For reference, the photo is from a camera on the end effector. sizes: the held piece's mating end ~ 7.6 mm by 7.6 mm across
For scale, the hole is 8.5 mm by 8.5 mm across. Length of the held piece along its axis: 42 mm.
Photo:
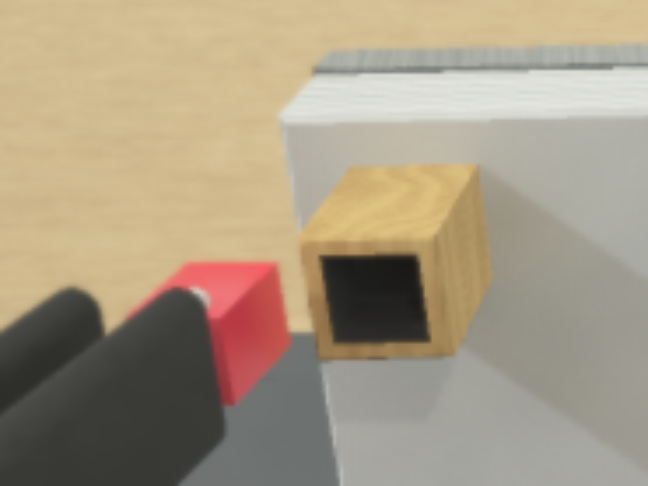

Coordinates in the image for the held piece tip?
(241, 301)

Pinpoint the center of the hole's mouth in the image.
(375, 299)

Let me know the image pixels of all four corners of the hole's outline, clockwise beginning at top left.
(319, 255), (418, 253), (431, 342), (333, 345)

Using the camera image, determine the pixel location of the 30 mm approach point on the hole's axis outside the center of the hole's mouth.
(283, 448)

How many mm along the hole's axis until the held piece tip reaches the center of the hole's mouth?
3 mm

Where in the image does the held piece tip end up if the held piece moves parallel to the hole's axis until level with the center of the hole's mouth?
(253, 286)

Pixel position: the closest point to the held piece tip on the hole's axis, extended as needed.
(366, 314)

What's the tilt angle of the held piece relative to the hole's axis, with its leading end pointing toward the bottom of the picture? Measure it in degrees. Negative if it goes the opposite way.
0

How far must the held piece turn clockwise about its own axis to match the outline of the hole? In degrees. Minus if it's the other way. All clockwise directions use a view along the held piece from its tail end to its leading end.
0

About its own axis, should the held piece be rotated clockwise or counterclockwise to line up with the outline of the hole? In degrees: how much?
0°

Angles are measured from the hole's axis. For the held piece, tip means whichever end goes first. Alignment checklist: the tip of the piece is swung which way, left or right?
right

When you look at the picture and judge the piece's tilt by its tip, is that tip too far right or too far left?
The tip is too far right.

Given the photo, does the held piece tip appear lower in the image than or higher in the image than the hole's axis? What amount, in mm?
Higher, 2 mm

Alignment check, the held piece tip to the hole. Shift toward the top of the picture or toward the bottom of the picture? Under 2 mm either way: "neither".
neither
